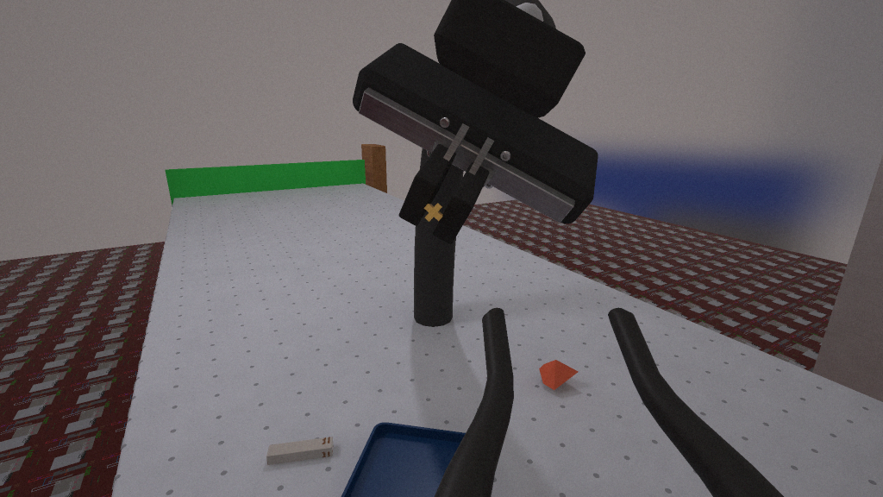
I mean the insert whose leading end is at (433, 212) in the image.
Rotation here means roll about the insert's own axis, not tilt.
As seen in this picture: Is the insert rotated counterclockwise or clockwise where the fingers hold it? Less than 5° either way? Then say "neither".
clockwise
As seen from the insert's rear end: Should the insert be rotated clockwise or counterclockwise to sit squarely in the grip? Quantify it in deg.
clockwise, 13°
